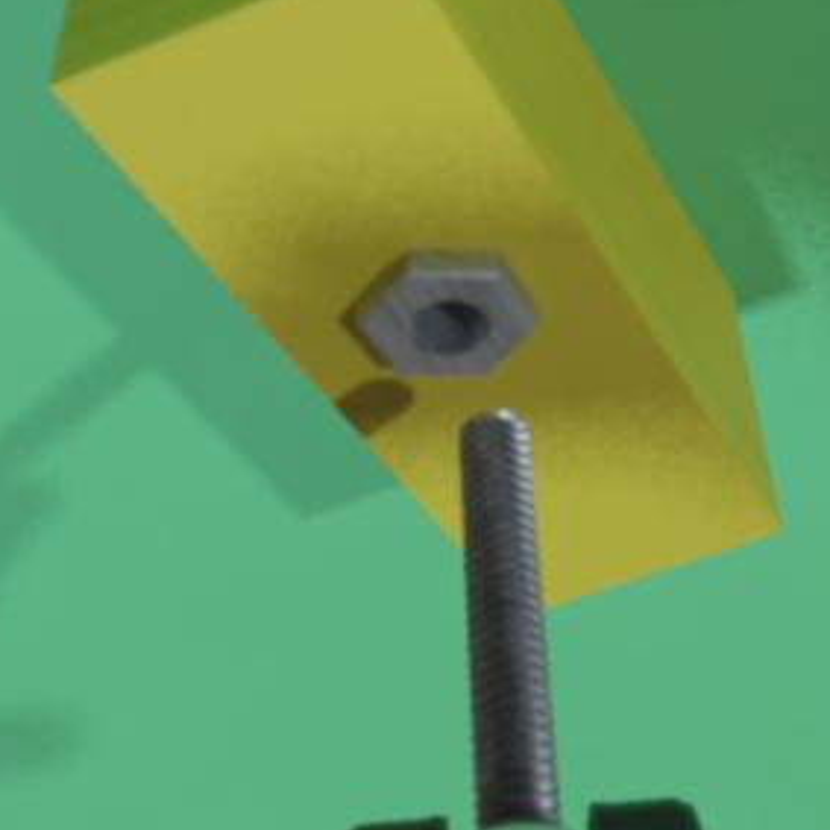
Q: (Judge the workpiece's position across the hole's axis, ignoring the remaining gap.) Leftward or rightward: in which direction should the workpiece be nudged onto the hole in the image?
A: Leftward
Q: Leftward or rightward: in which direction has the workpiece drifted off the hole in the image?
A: Rightward
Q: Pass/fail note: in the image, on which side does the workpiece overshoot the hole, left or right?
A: Right
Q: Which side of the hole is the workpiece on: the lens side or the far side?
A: the far side
